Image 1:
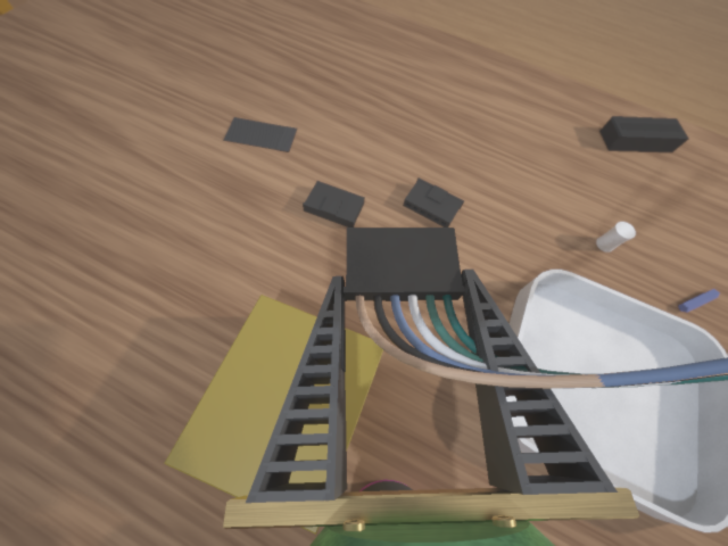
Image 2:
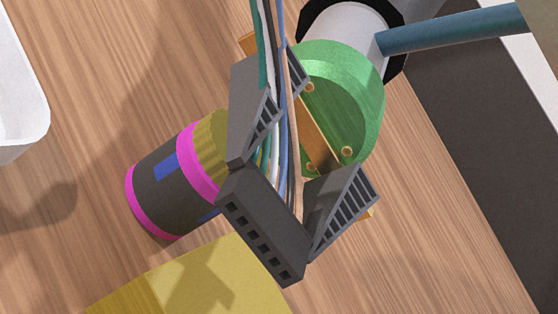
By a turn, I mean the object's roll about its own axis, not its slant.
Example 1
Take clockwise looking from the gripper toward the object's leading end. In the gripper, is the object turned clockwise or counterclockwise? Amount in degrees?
Clockwise, 5°
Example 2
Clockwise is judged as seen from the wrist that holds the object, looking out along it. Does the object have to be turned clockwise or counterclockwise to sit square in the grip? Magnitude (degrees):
Counterclockwise, 5°
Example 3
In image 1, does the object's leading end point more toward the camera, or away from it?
Away
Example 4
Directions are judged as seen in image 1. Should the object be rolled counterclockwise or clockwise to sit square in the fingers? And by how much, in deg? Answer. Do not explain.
Counterclockwise, 5°
